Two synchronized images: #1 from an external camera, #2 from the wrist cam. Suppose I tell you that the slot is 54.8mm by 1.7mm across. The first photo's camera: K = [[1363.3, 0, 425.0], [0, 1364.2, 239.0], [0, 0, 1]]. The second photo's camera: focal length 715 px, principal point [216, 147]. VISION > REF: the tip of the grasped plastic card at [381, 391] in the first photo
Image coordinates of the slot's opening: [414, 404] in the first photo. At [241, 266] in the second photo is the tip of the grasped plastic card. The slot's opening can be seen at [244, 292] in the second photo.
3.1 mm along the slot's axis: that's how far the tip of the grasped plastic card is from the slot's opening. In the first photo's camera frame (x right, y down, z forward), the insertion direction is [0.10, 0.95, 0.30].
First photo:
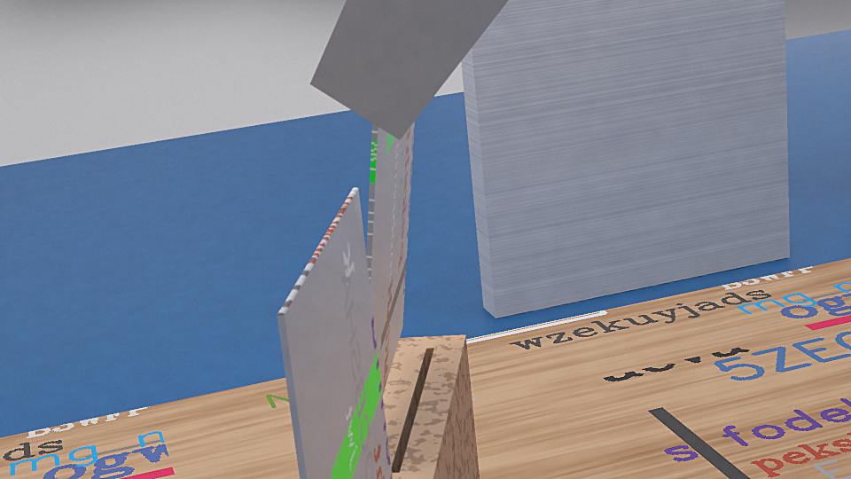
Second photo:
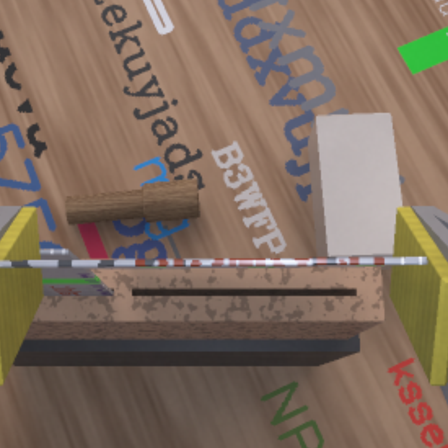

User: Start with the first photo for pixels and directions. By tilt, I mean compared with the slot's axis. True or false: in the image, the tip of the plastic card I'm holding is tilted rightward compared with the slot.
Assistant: False
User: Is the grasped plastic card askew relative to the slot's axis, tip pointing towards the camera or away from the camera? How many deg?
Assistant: away, 6.0°
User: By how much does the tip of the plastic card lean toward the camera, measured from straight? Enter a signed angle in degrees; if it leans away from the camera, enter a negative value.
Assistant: -6.0°
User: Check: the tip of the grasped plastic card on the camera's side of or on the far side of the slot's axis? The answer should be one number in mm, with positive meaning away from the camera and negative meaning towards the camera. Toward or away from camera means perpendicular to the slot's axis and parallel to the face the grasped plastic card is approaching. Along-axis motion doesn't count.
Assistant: +0.4
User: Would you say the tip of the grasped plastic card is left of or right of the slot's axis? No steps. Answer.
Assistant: left
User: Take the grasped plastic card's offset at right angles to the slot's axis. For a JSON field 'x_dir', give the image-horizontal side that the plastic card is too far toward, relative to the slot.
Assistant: left
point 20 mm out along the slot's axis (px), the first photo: [403, 304]
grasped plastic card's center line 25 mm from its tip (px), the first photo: [388, 270]
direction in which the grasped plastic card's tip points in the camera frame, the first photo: [-0.06, 0.92, 0.39]
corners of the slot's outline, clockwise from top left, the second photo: [134, 288], [353, 288], [354, 295], [134, 295]
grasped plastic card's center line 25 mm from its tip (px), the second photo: [235, 265]
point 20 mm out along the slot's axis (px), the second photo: [246, 279]
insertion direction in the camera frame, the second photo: [0.01, 0.33, 0.94]
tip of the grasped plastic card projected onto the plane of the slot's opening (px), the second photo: [241, 268]
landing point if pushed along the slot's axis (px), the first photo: [383, 406]
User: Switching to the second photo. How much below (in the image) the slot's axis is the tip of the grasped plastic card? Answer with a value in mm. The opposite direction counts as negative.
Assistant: -5.8
